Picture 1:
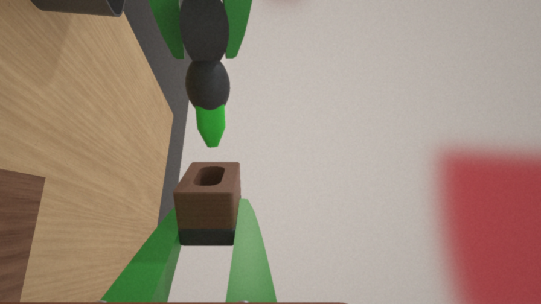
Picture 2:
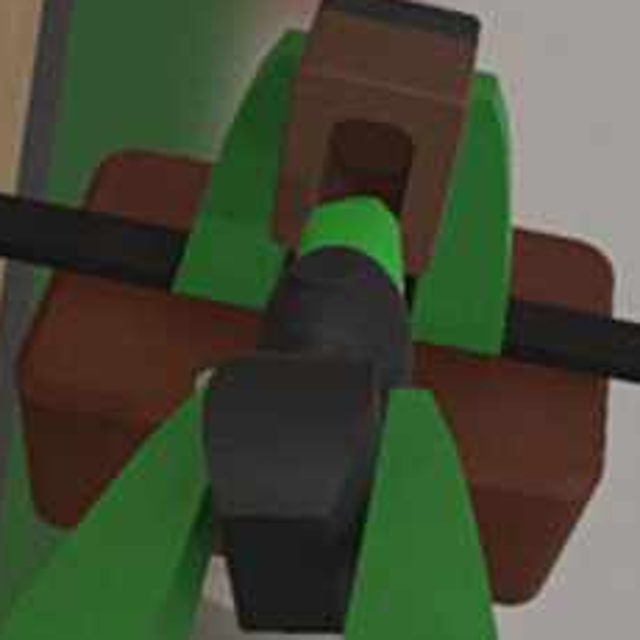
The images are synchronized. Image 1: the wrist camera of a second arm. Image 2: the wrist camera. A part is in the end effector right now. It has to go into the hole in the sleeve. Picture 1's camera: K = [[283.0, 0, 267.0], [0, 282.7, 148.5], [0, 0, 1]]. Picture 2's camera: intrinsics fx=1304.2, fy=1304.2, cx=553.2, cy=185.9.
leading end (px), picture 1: (212, 144)
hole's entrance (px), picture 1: (209, 175)
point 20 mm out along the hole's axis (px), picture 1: (206, 127)
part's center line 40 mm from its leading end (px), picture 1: (204, 34)
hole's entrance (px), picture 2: (365, 177)
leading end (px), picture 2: (366, 220)
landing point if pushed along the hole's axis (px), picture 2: (379, 163)
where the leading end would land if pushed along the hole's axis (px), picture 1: (214, 172)

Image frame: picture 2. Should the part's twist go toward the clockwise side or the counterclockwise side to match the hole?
clockwise

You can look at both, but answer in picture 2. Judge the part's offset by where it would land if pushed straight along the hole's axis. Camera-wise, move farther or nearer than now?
Farther

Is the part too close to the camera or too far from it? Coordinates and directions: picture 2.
Too close

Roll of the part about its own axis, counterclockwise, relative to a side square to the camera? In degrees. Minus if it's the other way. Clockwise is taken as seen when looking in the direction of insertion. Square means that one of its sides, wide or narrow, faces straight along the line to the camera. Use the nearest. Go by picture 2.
+14

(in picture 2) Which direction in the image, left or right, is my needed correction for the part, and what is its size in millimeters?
Left, 1.3 mm

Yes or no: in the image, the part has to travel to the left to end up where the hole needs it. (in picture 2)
Yes

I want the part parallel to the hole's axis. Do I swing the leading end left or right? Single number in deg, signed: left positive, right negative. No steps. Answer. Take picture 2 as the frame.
0

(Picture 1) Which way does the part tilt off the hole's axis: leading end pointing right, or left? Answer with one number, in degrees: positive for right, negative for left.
0
